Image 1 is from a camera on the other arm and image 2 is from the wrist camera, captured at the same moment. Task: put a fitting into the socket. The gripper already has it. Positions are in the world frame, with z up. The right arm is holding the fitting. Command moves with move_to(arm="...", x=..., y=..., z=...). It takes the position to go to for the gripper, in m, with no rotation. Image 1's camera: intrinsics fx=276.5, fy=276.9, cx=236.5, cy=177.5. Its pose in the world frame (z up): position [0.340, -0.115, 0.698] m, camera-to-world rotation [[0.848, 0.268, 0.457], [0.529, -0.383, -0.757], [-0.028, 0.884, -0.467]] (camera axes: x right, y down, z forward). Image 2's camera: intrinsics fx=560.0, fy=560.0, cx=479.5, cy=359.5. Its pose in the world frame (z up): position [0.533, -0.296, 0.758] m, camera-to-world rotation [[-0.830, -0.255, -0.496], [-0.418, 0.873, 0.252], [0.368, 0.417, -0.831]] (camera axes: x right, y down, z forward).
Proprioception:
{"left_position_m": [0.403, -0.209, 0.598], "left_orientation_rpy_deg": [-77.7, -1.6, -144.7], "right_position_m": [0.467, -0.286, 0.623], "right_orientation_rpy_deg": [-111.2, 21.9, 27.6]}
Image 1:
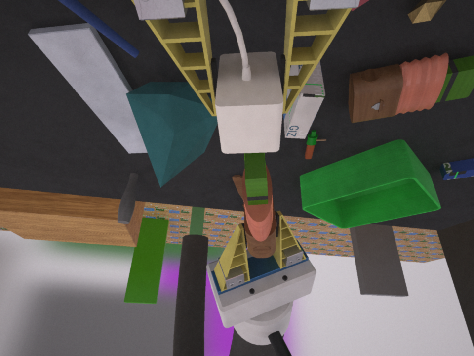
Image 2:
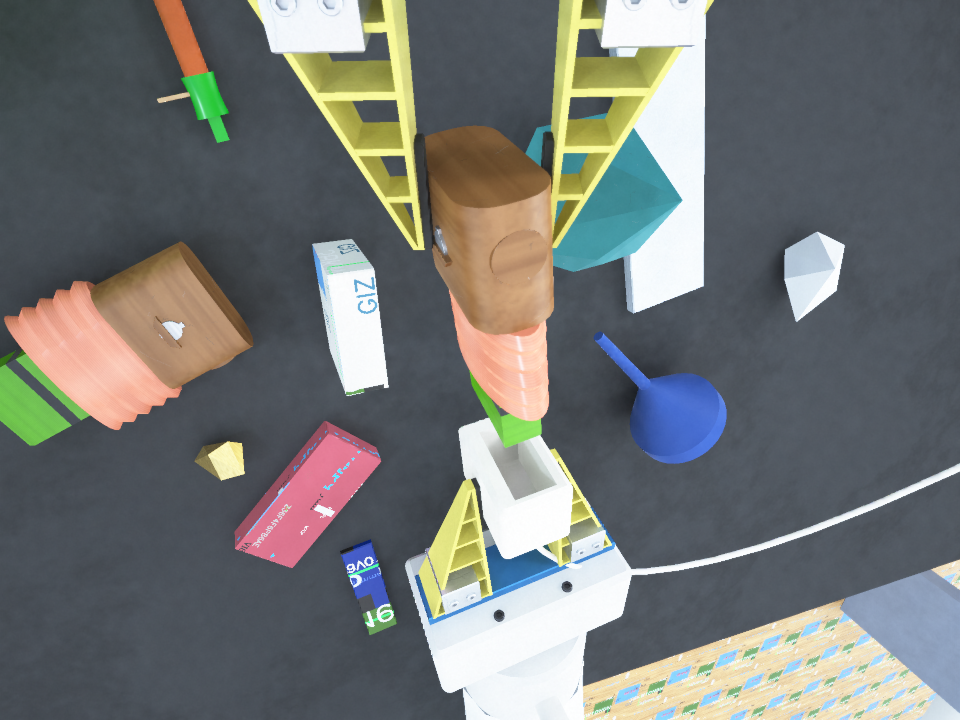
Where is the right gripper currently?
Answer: [0.467, -0.286, 0.623]

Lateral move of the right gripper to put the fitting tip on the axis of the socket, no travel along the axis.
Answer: move_to(arm="right", x=0.464, y=-0.288, z=0.624)

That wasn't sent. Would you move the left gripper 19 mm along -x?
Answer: move_to(arm="left", x=0.384, y=-0.209, z=0.598)
